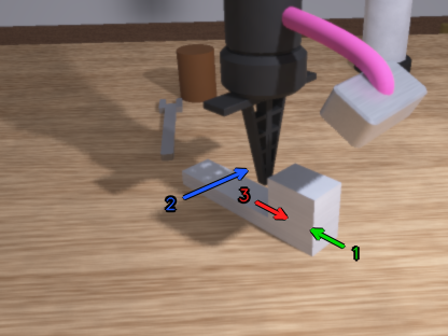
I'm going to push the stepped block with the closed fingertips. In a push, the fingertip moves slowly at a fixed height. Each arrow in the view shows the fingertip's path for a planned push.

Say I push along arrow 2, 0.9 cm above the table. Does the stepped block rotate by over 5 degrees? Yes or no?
Yes
